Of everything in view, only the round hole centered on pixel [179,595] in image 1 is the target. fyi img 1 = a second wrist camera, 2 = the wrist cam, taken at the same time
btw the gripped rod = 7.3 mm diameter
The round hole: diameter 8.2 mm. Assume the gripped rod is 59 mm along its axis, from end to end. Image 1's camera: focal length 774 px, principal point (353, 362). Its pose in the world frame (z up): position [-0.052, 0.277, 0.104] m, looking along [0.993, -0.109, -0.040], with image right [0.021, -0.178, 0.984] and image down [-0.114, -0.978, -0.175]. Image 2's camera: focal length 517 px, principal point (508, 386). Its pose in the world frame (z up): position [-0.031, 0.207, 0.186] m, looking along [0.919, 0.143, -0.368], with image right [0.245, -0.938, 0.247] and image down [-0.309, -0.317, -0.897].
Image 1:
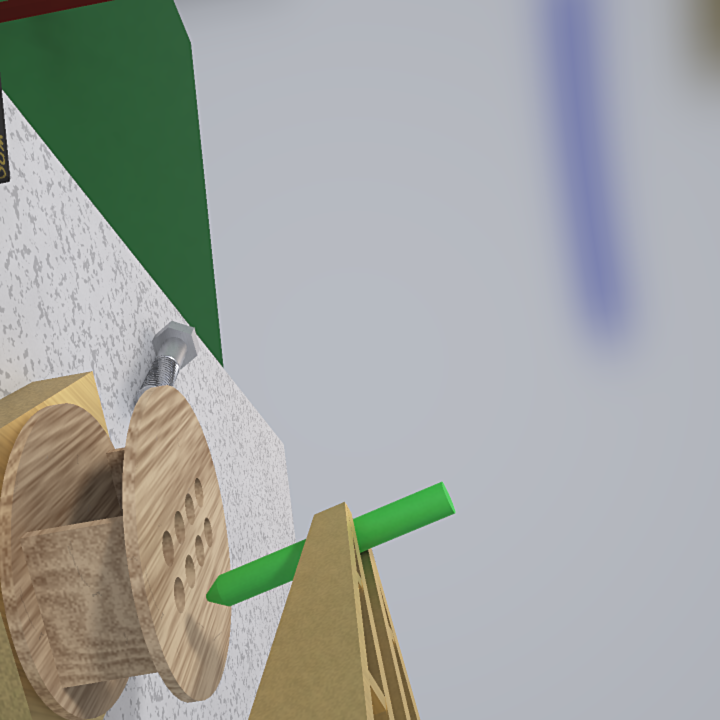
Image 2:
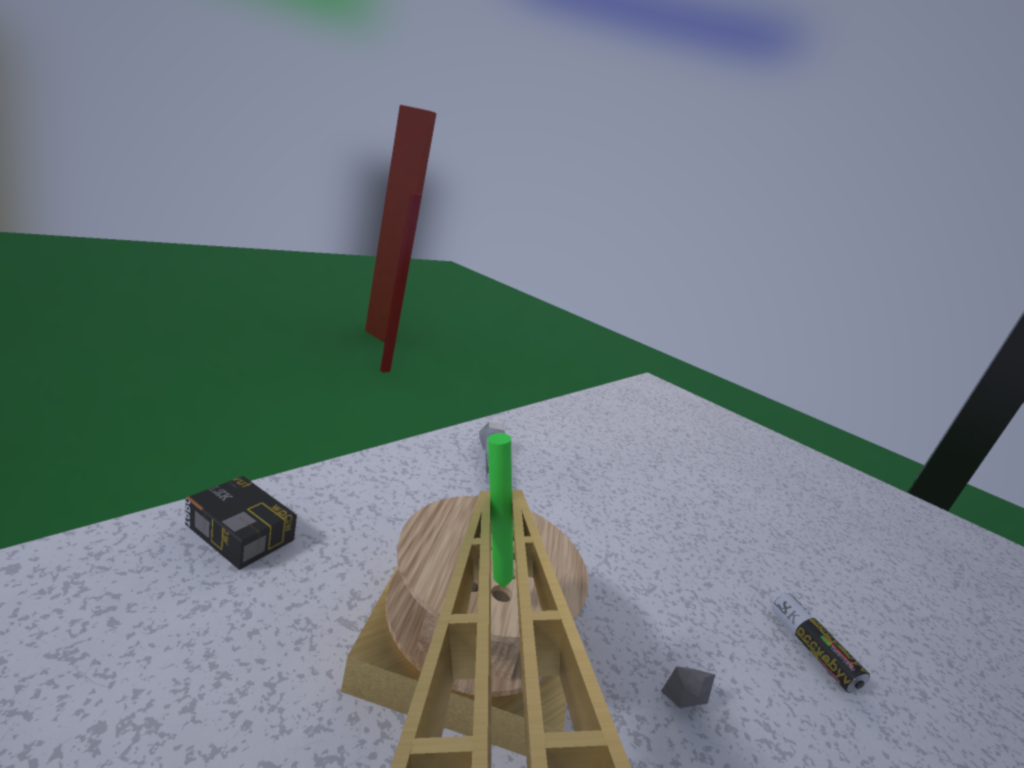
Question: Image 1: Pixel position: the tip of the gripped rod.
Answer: (207, 597)
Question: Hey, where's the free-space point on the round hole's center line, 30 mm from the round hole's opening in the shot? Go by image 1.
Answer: (307, 573)
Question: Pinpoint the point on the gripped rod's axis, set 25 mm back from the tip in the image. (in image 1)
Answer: (307, 556)
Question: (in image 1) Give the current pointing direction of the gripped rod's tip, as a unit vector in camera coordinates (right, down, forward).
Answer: [-0.90, 0.41, 0.14]
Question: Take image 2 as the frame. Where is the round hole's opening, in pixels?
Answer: (501, 593)
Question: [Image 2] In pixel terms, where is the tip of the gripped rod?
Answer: (503, 586)
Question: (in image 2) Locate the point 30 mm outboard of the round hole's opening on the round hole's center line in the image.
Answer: (522, 528)
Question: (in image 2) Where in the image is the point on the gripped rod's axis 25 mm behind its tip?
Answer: (502, 528)
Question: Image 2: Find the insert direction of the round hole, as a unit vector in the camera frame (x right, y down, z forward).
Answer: [-0.25, 0.90, 0.37]
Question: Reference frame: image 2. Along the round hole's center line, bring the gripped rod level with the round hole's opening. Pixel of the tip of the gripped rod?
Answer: (498, 602)
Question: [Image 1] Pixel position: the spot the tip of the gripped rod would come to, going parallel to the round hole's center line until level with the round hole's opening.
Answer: (174, 603)
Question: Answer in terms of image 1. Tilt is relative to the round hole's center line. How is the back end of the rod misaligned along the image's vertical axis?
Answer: Tilted up
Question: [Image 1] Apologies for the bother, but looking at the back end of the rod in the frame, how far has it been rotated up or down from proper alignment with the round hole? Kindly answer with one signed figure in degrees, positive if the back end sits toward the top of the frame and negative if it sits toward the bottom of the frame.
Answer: +12.1°
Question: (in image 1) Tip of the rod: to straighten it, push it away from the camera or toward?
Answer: Toward
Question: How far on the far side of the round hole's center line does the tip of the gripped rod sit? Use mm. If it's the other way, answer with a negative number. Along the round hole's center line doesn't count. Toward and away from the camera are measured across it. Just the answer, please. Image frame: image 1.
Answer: -4
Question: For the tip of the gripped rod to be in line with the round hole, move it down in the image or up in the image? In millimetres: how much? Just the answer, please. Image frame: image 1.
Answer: 2 mm up
